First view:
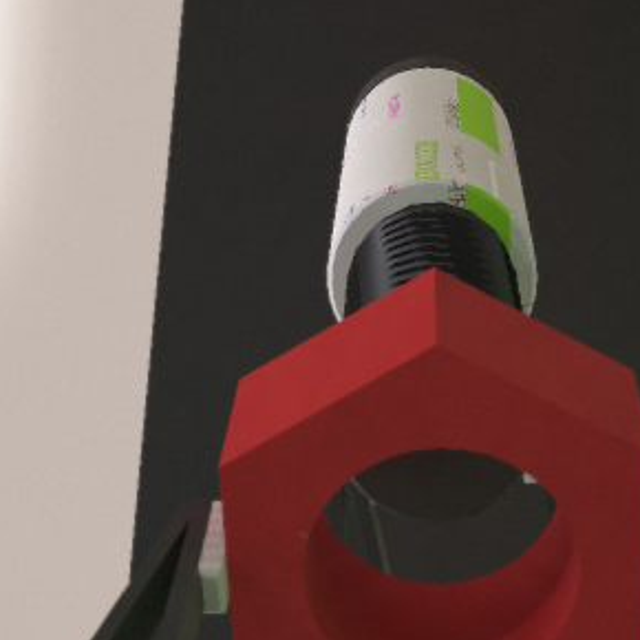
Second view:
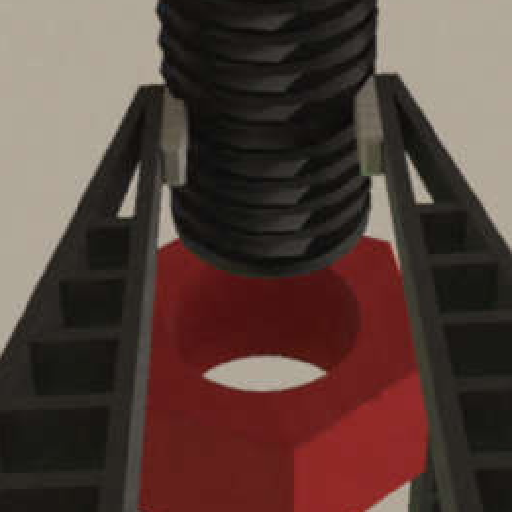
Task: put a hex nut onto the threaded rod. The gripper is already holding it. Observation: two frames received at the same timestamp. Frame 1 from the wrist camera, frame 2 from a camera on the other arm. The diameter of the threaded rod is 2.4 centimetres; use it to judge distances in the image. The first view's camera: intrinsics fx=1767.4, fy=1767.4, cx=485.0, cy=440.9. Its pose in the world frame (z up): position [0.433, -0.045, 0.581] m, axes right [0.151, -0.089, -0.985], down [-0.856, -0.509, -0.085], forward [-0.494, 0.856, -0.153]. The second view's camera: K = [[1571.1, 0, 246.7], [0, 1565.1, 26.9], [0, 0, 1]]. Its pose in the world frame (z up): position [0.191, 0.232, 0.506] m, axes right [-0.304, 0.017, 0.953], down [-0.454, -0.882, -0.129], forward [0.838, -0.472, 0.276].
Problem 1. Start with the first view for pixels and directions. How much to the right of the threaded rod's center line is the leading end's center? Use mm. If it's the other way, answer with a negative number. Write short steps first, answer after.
Leading end at (439, 475), threaded rod at (435, 433)
Gap along the axis ≈ 22.3 mm
Pushed straight on, it lands at (437, 391)
Its miss has a component of 2.5 px right
Scale that way ≈ 8.88 px/mm
Offset = 2.5 / 8.88 = 0.3 mm
=> 0.3

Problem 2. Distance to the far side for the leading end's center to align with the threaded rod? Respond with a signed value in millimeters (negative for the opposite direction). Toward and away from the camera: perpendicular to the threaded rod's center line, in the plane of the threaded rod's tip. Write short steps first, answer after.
The first view: leading end at (439, 475), threaded rod at (435, 433)
The second view: leading end at (263, 316), threaded rod at (270, 213)
Let g be the gap along the axis, d the offset away from the first view's camera, and s the offset to the right in the first view
s ≈ 0.3 mm
In the first view it looks 4.2 mm out along the axis: 0.4 g + 0.92 d = 4.2
In the second view it looks 13.1 mm out along the axis: 0.74 g + 0.66 d + 0.1 s = 13.1
Solving: g = 22.2 mm, d = -5.1 mm
=> 5.1

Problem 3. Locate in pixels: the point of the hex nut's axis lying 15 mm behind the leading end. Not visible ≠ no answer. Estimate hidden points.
(441, 545)

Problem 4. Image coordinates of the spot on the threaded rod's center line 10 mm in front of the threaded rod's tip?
(436, 471)

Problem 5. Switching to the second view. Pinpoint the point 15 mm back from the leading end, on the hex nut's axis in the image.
(264, 397)

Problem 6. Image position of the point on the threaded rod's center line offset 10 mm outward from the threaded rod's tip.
(271, 275)

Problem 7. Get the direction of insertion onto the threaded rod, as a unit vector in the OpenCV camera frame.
[-0.02, -0.82, -0.58]

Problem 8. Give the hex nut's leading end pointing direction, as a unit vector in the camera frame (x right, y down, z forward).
[-0.02, -0.82, -0.57]

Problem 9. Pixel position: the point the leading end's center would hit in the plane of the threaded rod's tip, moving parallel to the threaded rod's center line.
(261, 184)

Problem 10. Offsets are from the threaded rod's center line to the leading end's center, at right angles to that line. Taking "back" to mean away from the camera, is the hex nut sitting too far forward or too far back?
too far back

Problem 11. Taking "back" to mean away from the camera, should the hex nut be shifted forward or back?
forward

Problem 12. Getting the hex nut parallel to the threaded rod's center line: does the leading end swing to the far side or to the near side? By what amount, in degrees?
1° to the near side

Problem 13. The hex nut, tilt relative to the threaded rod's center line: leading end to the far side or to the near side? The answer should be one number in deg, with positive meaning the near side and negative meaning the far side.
-1
